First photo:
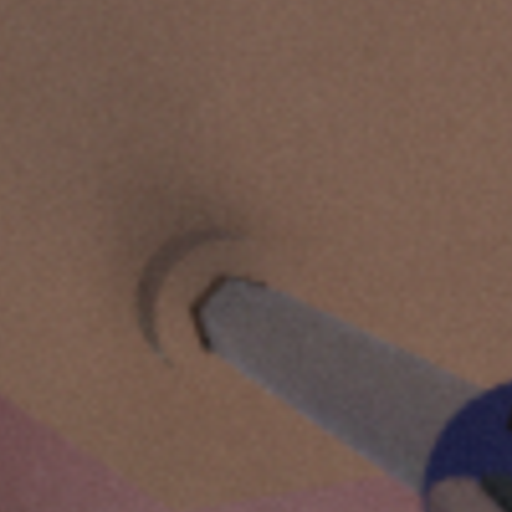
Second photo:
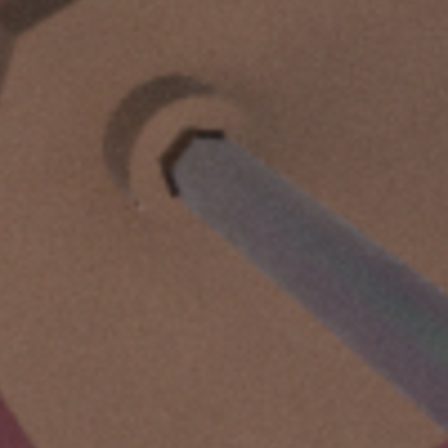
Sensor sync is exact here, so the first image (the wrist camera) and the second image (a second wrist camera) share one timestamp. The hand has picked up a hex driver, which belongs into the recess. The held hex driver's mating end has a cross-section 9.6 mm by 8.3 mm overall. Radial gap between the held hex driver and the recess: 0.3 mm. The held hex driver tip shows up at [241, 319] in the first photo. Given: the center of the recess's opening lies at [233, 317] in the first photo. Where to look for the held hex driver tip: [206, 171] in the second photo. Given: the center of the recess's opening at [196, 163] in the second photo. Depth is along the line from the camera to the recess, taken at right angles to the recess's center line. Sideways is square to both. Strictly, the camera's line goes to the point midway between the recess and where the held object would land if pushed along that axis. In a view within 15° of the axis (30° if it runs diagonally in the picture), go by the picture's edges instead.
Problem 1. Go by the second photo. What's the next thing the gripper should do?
It's lined up and straight, so push it straight in.
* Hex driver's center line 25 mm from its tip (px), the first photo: [310, 359]
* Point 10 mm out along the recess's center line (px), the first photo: [259, 331]
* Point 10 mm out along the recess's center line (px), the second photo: [227, 188]
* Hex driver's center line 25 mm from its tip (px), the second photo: [293, 239]
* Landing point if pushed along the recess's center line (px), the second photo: [198, 164]
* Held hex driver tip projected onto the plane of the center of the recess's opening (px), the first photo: [234, 315]
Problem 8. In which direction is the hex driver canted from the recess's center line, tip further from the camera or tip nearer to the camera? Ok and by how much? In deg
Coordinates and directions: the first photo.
0 degrees
